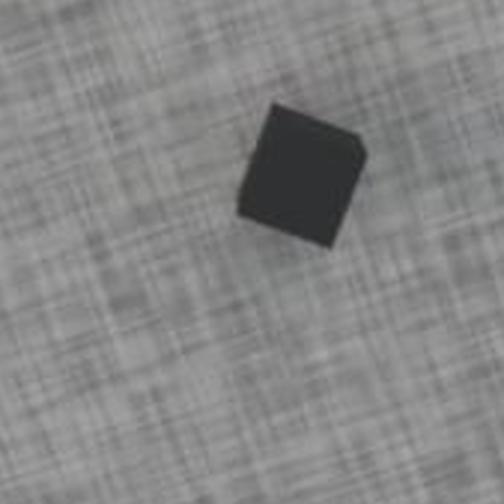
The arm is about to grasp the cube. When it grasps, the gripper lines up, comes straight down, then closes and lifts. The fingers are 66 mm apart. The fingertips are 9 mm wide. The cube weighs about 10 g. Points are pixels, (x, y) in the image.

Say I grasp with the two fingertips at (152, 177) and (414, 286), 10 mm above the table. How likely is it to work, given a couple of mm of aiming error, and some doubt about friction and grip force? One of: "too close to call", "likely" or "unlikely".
too close to call
